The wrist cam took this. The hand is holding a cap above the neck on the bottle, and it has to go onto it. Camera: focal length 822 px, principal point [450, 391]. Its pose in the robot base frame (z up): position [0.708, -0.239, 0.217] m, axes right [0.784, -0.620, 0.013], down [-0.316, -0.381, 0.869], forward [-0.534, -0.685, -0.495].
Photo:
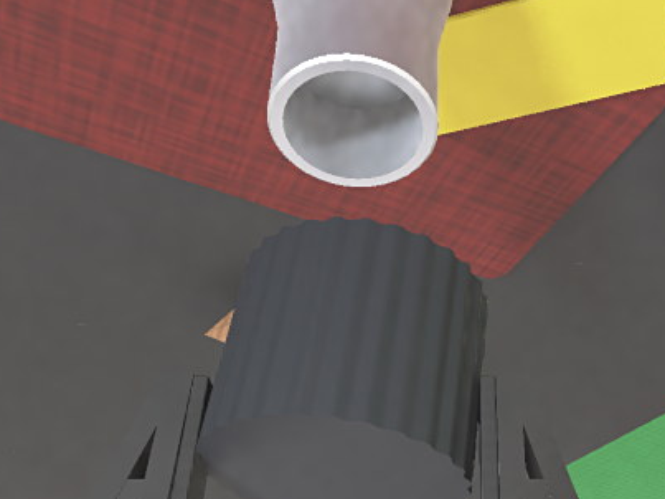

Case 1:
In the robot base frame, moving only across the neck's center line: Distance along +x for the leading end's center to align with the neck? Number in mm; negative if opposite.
-4.5
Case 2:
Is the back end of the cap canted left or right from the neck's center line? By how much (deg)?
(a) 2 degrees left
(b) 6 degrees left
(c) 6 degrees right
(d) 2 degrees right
b
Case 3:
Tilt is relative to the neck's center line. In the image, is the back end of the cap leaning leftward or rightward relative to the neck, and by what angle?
Leftward, 6°
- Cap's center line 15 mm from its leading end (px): [352, 383]
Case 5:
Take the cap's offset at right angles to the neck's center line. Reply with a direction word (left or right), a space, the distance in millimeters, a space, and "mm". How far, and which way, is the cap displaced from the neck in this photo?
right 3.8 mm
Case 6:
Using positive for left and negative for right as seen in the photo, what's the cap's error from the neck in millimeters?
-3.8 mm
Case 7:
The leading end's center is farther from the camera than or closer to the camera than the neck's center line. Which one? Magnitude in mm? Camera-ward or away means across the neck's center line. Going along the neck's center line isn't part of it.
2.6 mm closer
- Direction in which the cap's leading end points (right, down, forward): [0.09, -0.87, 0.49]
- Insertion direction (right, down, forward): [-0.01, -0.87, 0.49]
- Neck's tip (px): [353, 128]
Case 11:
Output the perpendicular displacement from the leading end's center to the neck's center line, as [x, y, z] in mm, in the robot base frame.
[-4.5, 0.9, 0.0]
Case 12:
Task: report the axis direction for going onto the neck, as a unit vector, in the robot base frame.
[0.00, 0.00, -1.00]
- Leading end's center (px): [367, 299]
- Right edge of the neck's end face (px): [434, 136]
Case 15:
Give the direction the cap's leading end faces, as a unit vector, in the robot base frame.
[0.09, -0.07, -0.99]
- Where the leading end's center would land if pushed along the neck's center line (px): [375, 119]
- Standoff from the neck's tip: 39.0 mm
